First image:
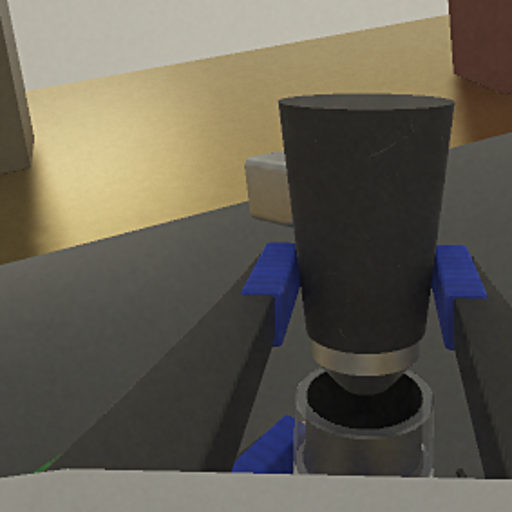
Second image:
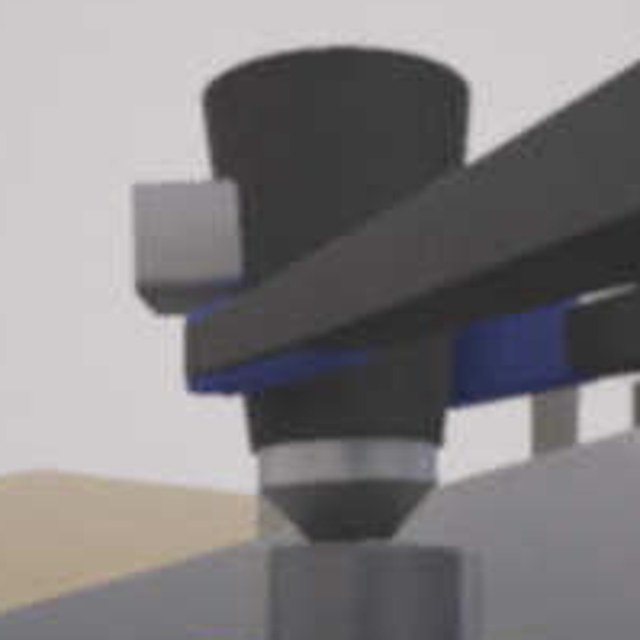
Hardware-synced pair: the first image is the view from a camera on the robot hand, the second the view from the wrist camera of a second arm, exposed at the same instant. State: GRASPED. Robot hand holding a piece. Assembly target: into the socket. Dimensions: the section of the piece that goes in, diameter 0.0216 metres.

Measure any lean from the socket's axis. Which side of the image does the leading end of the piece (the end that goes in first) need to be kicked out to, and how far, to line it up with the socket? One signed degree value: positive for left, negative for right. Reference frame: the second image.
2.5°

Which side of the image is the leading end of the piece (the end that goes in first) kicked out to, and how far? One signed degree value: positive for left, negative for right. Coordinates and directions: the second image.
-2.5°

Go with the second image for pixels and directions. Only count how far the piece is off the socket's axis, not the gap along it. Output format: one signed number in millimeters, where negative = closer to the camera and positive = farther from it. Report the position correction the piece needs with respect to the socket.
-2.7

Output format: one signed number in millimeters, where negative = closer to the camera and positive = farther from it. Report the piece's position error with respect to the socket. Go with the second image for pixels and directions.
2.7

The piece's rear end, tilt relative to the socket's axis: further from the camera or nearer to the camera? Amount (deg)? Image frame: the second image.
Further, 1.8°

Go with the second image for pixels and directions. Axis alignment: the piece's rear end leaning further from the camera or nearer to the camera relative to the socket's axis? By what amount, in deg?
Further, 1.8°

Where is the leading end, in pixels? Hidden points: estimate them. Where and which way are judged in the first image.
x=365, y=382

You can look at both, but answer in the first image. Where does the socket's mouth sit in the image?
x=364, y=393

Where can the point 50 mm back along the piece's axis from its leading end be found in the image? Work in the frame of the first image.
x=366, y=125

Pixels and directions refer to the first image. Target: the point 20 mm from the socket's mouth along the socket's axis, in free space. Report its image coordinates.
x=366, y=290

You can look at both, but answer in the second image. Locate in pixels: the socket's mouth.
x=365, y=545

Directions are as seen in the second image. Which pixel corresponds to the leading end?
x=350, y=541

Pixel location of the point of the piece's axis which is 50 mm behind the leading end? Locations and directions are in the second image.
x=337, y=139

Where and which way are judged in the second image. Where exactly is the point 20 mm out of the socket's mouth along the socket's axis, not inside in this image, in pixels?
x=367, y=373

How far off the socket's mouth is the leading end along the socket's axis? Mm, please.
0.4 mm

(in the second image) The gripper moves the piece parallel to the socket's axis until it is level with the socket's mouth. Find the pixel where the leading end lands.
x=349, y=545

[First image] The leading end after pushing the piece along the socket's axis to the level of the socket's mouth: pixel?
x=365, y=384
